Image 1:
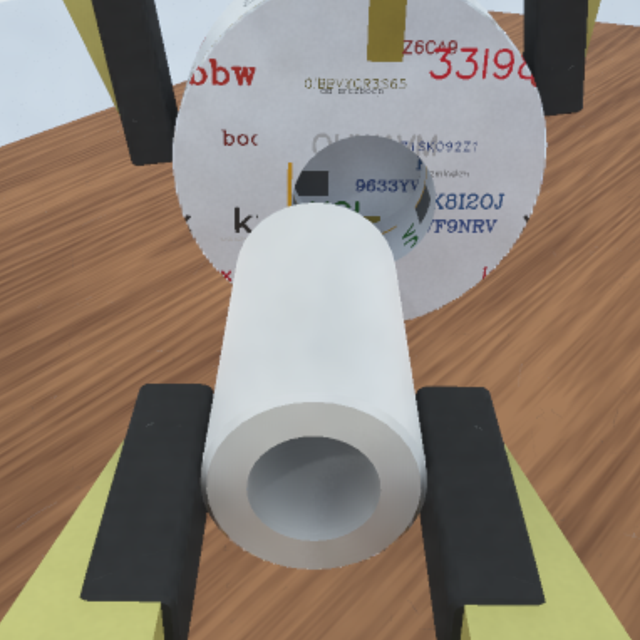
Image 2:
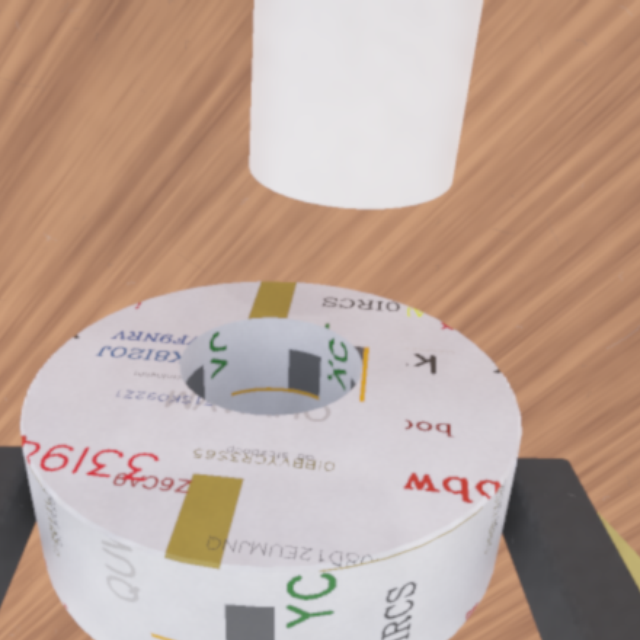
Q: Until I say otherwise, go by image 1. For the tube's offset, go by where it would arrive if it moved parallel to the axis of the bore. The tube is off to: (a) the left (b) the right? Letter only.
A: a
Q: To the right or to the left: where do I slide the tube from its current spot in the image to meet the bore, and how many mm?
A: To the right, 9.7 mm
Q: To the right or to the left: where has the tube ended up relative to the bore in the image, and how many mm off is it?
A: To the left, 9.7 mm
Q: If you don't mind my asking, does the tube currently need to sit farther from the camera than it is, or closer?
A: farther
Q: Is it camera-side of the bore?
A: Yes.
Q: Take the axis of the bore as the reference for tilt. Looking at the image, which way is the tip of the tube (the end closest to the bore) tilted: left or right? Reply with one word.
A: right
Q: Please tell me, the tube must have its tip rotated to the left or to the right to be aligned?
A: To the left.
